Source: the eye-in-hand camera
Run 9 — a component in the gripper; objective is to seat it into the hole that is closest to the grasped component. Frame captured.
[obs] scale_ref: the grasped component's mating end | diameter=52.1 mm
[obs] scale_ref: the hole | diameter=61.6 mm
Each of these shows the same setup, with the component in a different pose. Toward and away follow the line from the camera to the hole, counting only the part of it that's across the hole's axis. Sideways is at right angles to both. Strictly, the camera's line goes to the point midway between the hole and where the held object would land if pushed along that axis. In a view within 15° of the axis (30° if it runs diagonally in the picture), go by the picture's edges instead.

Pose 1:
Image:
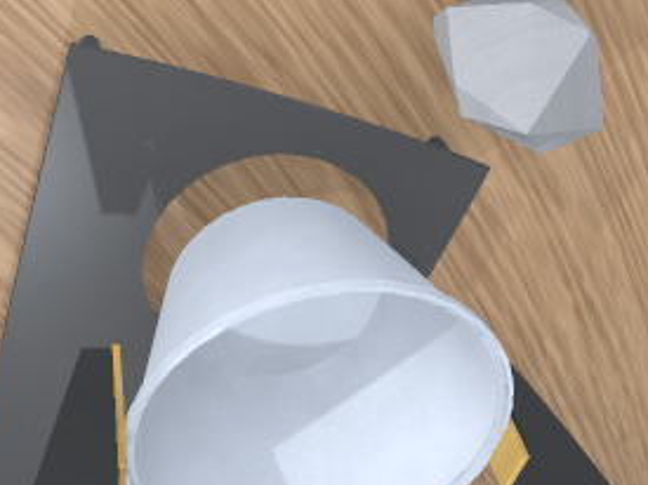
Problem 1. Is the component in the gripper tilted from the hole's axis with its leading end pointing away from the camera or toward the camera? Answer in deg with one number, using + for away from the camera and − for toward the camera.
0.0
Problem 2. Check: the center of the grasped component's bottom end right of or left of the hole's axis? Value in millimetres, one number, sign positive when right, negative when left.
0.0
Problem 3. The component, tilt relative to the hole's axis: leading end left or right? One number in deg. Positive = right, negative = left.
0.0
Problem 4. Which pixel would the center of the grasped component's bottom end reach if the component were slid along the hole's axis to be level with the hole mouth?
(269, 267)
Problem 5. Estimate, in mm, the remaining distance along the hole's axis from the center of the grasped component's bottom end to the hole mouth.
10.4 mm

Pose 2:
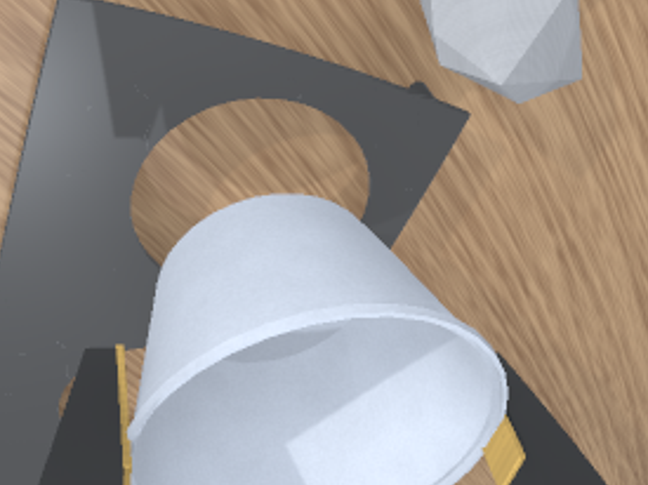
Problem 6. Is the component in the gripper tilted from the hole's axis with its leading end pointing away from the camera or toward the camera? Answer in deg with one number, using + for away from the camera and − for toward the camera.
-1.2
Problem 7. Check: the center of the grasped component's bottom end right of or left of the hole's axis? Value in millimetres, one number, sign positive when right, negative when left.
-1.5
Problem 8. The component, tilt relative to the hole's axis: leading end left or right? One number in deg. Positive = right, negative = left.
-2.6
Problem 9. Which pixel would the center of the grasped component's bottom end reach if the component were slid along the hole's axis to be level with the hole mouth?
(250, 217)
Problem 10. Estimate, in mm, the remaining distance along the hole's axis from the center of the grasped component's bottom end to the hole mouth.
25.7 mm

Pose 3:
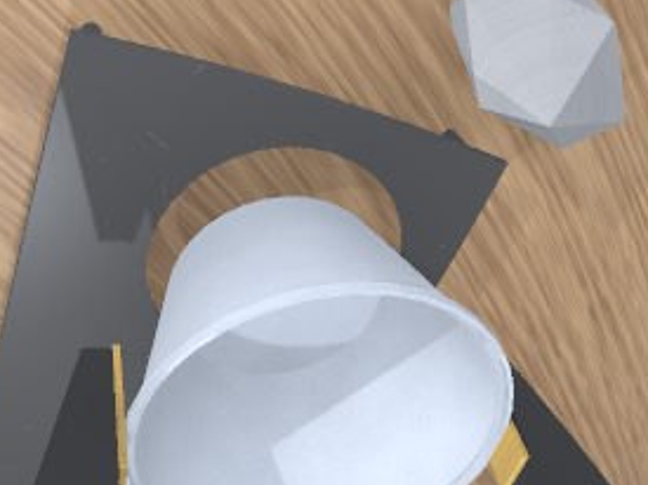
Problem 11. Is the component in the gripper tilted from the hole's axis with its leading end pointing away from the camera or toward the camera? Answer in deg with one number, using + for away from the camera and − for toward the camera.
-0.4
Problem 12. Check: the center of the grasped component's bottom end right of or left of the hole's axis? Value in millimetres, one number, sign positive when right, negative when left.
-1.9
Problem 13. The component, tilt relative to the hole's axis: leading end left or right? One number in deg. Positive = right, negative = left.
0.4
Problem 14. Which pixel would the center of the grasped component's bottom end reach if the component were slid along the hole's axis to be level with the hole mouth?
(275, 282)
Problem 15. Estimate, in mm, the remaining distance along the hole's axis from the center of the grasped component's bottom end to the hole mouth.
4.2 mm

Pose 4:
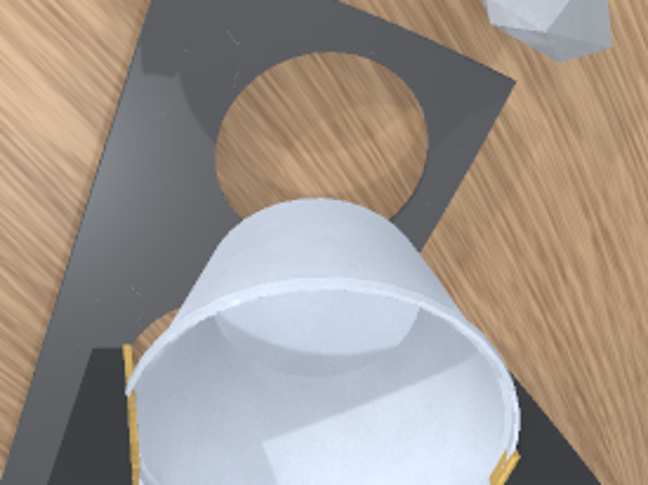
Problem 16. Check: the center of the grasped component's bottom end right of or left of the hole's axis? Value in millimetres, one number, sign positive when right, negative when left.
-15.3
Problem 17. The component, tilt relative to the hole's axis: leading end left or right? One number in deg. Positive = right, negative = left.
8.6
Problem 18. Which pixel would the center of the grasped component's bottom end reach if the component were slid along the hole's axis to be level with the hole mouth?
(282, 194)
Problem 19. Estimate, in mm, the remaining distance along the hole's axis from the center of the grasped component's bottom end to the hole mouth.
47.7 mm

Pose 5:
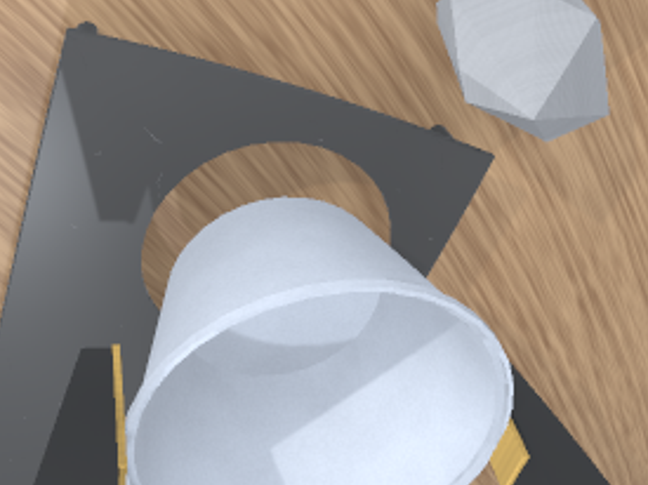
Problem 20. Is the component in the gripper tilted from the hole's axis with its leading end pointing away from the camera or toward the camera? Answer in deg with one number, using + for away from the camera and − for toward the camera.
0.2
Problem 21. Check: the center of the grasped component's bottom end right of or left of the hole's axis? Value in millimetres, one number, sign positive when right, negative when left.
-1.1
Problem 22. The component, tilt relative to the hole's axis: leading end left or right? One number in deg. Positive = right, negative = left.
0.3
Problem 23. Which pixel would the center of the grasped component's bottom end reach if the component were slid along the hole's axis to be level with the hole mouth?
(270, 271)
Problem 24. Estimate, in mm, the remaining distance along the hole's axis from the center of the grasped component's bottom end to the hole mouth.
9.0 mm

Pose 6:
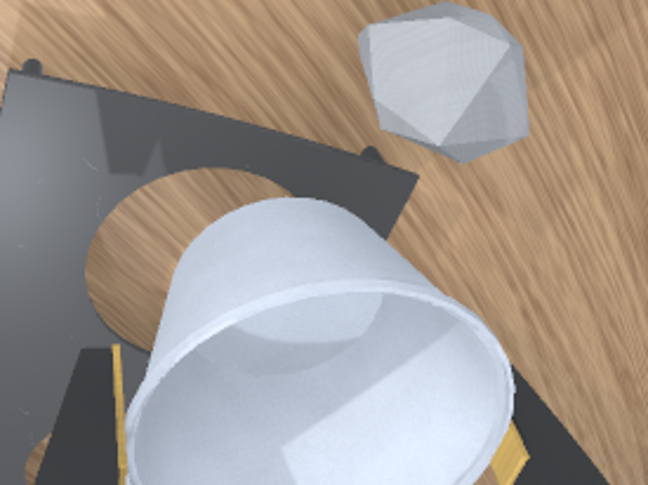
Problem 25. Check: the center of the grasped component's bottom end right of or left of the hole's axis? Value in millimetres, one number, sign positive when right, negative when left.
16.4
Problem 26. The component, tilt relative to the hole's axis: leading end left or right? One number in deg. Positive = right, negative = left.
0.9
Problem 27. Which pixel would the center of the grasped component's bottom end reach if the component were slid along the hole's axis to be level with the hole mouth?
(265, 246)
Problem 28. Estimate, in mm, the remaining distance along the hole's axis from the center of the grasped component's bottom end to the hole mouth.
19.5 mm

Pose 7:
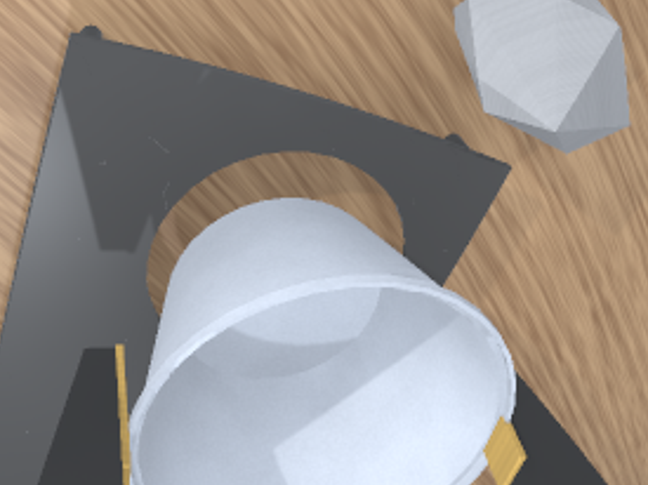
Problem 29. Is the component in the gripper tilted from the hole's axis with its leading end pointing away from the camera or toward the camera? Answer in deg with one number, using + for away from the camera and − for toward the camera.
0.7
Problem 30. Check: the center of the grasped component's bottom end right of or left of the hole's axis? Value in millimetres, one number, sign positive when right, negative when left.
-2.3
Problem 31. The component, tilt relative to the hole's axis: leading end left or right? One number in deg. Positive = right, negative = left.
-1.2
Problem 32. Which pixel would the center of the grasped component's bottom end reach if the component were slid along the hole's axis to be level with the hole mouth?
(275, 290)
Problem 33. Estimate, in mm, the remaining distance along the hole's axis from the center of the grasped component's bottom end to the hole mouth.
2.2 mm

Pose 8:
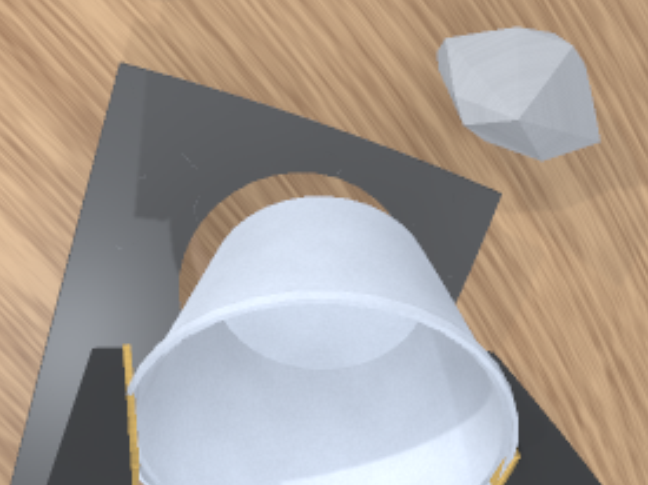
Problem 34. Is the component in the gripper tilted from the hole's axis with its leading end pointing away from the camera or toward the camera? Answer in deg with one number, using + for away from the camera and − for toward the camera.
-14.2
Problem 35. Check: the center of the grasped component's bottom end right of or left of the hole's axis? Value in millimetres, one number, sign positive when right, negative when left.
5.0
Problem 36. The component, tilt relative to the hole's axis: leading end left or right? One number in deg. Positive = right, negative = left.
16.2
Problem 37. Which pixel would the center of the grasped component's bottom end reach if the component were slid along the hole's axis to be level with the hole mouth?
(308, 266)
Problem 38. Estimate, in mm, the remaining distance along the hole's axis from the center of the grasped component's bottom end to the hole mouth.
17.3 mm
